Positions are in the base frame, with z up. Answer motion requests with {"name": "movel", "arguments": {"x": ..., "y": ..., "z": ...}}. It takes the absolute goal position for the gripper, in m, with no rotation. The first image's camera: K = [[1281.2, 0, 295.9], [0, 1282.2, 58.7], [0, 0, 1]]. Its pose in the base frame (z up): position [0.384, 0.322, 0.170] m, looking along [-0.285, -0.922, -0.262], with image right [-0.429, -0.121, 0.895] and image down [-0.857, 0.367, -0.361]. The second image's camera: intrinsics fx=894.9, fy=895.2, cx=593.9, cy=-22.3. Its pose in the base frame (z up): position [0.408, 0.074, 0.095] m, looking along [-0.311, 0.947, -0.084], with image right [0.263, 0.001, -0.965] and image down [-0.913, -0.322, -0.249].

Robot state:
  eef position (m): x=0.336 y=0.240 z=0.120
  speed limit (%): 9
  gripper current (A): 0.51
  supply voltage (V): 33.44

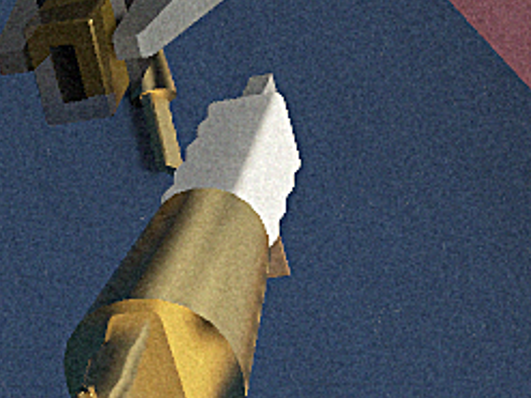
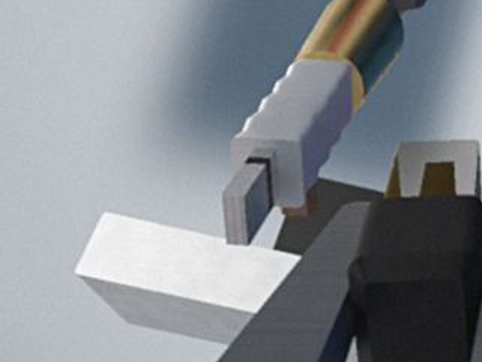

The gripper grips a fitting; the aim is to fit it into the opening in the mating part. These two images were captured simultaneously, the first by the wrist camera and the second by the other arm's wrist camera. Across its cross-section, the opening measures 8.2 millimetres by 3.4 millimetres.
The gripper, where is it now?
x=0.336 y=0.240 z=0.120

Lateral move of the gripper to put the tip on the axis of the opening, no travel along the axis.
{"name": "movel", "arguments": {"x": 0.349, "y": 0.242, "z": 0.096}}

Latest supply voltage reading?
33.44 V
